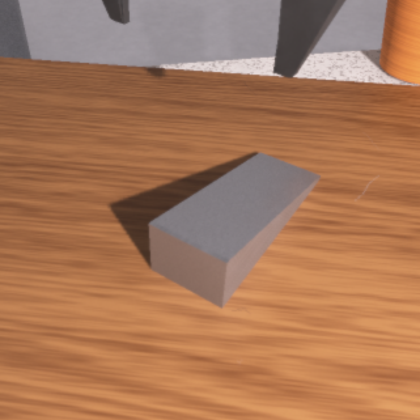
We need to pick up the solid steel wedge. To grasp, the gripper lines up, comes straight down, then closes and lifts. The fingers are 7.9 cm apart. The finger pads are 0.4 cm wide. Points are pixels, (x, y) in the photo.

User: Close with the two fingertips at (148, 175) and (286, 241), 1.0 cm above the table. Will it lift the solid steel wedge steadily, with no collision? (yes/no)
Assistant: yes
